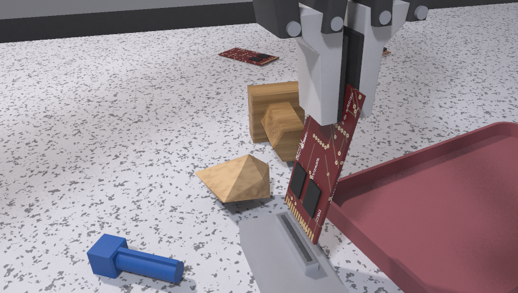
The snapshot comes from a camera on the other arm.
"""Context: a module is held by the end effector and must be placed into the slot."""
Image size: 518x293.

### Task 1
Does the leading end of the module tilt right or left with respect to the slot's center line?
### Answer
left

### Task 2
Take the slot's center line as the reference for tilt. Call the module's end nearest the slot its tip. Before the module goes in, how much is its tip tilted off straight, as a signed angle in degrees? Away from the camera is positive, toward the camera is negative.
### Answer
-5°

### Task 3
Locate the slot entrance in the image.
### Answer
[295, 236]

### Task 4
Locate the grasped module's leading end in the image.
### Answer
[299, 221]

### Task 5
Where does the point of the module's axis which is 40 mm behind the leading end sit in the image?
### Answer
[322, 144]

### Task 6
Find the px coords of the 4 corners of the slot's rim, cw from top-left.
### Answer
[280, 215], [284, 214], [313, 260], [307, 261]

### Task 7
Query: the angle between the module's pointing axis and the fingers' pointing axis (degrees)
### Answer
14°

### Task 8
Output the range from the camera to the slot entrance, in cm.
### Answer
19.9 cm

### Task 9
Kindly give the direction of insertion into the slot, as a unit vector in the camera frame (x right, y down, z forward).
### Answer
[0.03, 0.86, 0.51]

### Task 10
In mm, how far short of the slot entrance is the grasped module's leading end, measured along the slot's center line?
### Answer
9 mm

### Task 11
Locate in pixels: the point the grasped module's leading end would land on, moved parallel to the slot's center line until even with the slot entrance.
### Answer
[298, 236]
